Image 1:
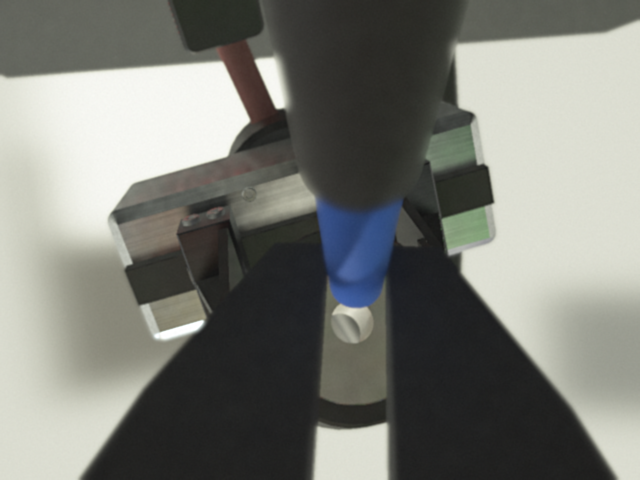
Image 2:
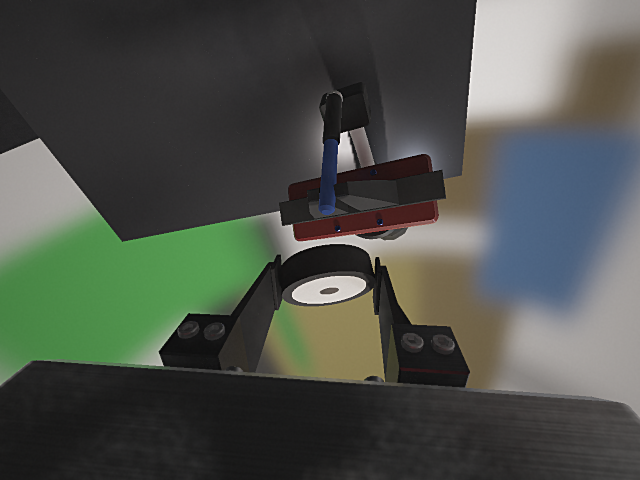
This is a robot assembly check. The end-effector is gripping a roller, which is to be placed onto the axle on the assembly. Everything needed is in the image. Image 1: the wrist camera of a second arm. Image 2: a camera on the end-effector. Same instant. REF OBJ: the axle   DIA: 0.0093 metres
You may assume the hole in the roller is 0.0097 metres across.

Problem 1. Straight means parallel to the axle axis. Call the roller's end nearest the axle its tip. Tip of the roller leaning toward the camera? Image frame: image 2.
No
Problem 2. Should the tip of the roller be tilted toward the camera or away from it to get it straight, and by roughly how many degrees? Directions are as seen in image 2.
Toward the camera, 2°
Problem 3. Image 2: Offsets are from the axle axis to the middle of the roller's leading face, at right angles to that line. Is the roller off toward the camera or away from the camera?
away from the camera
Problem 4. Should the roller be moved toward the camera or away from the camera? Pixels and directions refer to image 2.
toward the camera
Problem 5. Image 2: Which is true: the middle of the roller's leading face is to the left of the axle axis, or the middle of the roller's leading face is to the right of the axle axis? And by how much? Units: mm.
1 mm right
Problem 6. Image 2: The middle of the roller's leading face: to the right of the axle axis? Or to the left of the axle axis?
Right
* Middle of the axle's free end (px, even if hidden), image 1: (356,284)
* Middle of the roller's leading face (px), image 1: (352,321)
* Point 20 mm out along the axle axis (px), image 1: (355,305)
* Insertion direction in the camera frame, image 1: [-0.05, -0.29, -0.96]
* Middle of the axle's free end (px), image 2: (326,212)
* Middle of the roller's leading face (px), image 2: (325,265)
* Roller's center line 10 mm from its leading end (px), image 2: (328,283)
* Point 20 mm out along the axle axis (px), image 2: (324,244)
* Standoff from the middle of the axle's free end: 32 mm
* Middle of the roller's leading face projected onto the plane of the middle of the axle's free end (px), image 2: (328,213)
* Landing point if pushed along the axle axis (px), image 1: (352,293)
